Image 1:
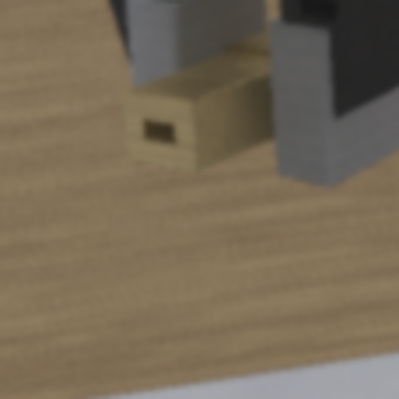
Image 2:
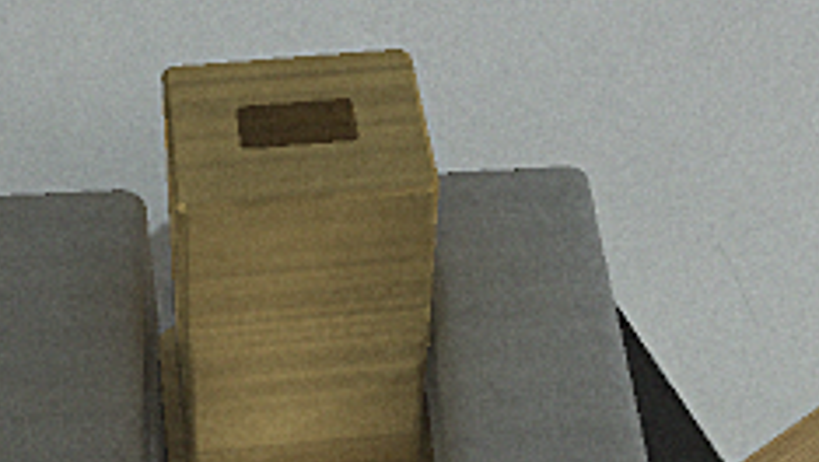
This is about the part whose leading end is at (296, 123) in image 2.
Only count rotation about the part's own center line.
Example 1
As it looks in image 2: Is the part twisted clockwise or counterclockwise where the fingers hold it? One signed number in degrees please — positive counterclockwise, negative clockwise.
4
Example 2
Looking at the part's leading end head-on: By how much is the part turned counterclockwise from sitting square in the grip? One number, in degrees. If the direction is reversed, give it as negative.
4
